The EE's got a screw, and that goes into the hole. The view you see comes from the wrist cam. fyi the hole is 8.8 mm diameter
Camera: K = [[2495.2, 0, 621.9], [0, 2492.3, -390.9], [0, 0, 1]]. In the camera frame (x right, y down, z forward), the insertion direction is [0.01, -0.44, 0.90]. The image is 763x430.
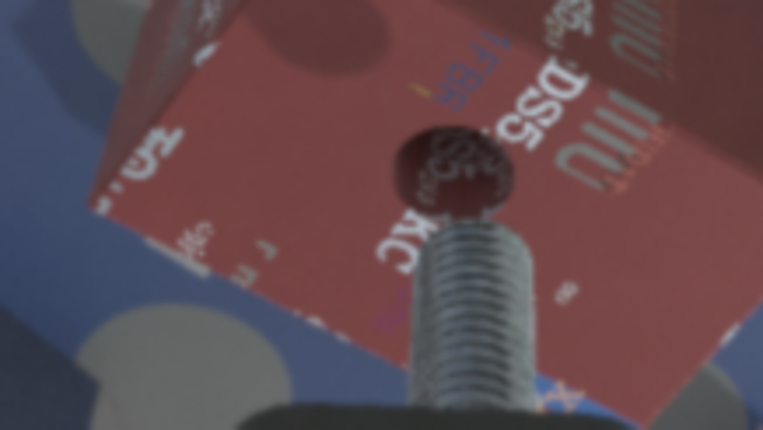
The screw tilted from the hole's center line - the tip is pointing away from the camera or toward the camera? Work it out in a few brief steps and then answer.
If it were straight, the screw would be seen about 41° from end-on
It's seen about 36° from end-on
Its back end leans 41 - 36 = 5° toward the camera, so its tip points away from the camera
Answer: Away
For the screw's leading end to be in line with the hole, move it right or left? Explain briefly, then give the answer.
Tip at (473, 263), hole at (452, 175)
Gap along the axis ≈ 9.0 mm
Pushed straight in, it lands at (481, 177)
Its miss has a component of 28.3 px right
Scale that way ≈ 14.27 px/mm
Offset = 28.3 / 14.27 = 2.0 mm
Answer: Left
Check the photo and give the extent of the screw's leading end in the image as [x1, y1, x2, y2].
[416, 215, 530, 311]
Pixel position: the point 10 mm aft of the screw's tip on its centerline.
(472, 359)
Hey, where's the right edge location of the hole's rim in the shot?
(515, 180)
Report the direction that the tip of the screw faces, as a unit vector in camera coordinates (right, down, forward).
[-0.05, -0.36, 0.93]
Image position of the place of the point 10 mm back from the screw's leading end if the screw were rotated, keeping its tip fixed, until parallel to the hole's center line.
(463, 370)
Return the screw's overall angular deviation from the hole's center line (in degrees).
6 degrees
